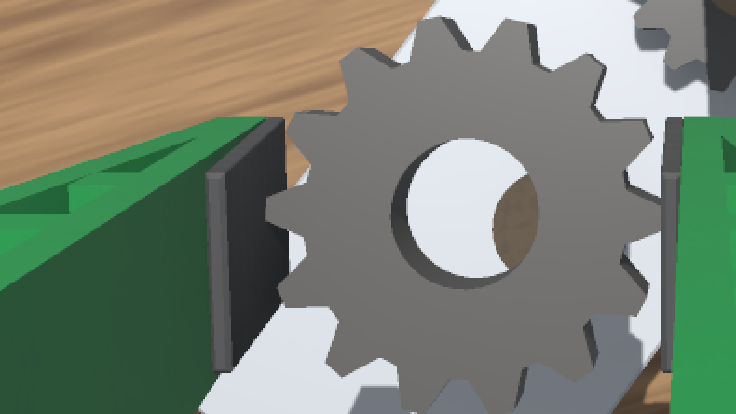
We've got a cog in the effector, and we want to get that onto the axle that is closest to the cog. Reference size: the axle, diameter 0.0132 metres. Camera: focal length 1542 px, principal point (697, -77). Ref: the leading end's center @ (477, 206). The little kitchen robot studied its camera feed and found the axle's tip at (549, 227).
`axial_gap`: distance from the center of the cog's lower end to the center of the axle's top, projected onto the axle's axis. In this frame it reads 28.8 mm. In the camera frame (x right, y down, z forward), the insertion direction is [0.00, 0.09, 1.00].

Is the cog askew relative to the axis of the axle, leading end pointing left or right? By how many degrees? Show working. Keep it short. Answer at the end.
Leading end at (477, 206)
10 mm back along its center line: (461, 216)
If it were straight, that would be at (461, 216)
The difference has a component of 0.0 px left
At about 11.16 px/mm, that's 0.0 / 11.16 = 0.0 mm
Its rear end leans asin(0.0 / 10) = 0° that way
Answer: 0°
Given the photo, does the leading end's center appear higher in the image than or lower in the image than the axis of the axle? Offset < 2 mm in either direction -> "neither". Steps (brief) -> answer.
Leading end at (477, 206), axle at (549, 227)
Gap along the axis ≈ 28.8 mm
Pushed straight on, it lands at (513, 183)
Its miss has a component of 44.2 px up in the image
Scale that way ≈ 8.85 px/mm
Offset = 44.2 / 8.85 = 5.0 mm
Answer: higher
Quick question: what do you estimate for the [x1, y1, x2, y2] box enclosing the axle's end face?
[492, 169, 607, 286]
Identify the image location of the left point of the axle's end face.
(492, 227)
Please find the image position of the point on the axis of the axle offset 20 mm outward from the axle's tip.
(531, 248)
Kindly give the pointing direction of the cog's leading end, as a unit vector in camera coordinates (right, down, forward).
[0.00, 0.09, 1.00]
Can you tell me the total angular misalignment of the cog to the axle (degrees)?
0°
